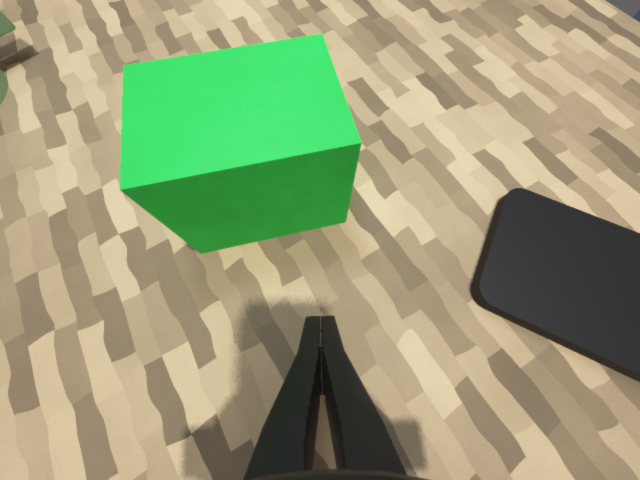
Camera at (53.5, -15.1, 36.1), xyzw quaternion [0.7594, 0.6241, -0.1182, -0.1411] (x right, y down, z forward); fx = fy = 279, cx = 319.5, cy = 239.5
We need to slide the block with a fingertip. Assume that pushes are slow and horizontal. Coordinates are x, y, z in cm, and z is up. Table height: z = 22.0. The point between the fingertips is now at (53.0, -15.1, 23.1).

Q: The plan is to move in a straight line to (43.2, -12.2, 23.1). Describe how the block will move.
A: It slides, and turns counterclockwise by about 45° (seen from above).

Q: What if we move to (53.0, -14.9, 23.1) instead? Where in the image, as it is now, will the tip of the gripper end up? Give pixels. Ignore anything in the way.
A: (323, 336)
